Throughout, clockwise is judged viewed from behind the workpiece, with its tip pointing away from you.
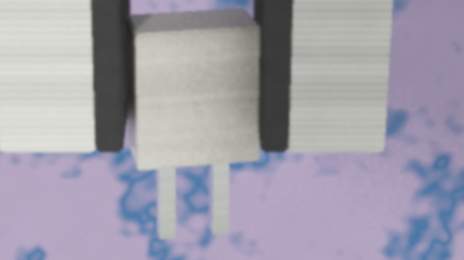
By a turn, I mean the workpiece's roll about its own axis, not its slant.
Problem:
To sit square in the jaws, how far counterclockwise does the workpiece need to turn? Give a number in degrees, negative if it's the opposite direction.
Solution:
-11.2
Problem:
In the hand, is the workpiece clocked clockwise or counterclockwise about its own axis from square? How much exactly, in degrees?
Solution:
Counterclockwise, 11.2 degrees
